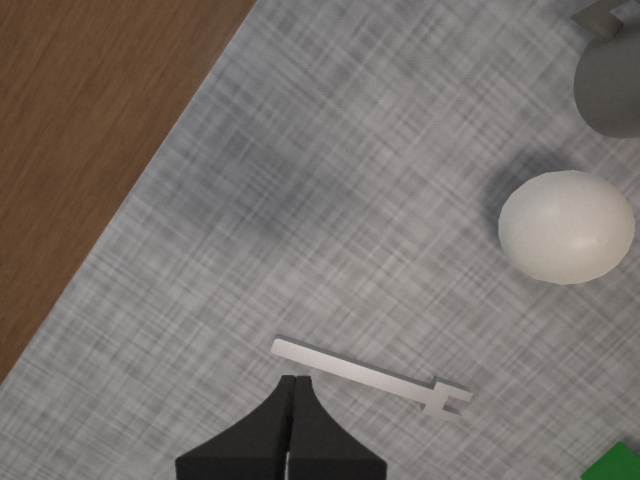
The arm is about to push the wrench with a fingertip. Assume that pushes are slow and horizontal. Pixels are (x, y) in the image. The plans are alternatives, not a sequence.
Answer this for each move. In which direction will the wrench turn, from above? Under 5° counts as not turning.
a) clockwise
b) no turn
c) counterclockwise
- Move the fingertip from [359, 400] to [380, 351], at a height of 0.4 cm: a
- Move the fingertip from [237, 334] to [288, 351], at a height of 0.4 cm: b
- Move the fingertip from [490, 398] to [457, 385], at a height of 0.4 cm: b
